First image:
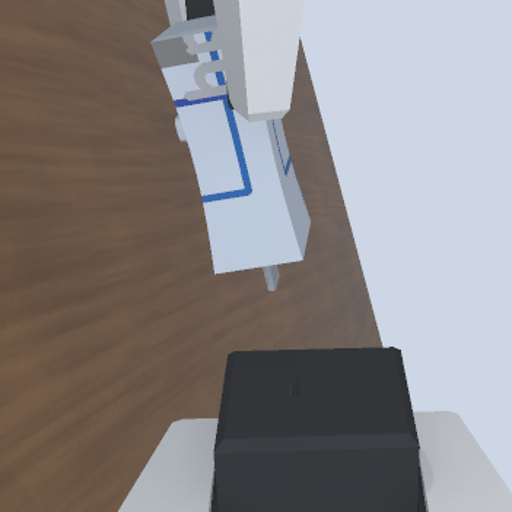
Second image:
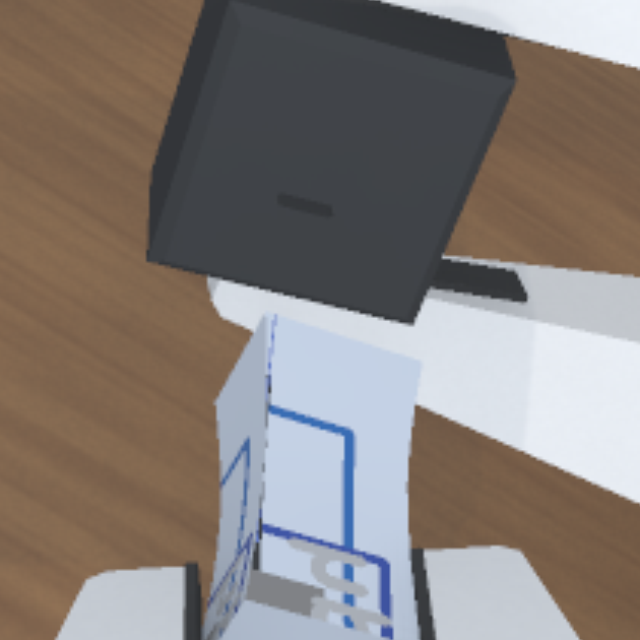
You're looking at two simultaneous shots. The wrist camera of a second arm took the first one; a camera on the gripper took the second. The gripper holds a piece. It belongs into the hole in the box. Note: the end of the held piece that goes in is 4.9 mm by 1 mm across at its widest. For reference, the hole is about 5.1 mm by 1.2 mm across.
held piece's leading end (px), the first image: [274, 283]
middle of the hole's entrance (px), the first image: [294, 385]
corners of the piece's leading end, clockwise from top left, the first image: [272, 275], [279, 274], [275, 290], [268, 292]
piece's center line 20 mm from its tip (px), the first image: [234, 122]
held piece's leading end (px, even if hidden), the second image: [319, 335]
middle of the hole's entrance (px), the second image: [305, 205]
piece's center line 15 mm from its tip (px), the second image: [313, 484]
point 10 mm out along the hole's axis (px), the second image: [310, 272]
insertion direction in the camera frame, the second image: [-0.08, -0.59, 0.80]
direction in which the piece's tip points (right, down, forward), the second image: [0.00, -0.72, 0.70]
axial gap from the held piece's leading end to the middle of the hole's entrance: 15.4 mm
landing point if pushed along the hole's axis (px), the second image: [310, 228]
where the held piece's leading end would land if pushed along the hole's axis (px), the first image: [279, 390]
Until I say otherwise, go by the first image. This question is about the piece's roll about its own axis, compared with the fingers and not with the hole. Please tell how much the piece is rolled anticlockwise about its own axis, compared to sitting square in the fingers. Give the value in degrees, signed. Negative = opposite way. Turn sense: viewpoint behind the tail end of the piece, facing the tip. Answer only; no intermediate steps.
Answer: -25
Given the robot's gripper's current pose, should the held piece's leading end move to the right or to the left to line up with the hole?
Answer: right
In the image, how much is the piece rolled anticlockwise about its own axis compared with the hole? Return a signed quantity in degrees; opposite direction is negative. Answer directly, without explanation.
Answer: -5
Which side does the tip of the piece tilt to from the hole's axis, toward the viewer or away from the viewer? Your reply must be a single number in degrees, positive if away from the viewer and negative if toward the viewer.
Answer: -2
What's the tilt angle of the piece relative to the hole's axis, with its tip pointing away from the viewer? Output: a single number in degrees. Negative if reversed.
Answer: -2
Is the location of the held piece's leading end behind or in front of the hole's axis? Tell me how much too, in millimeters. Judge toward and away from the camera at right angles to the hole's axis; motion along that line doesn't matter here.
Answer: in front, 1.0 mm
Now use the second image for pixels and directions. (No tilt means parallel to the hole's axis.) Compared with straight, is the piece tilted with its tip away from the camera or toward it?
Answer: It's tilted with its tip toward the camera.
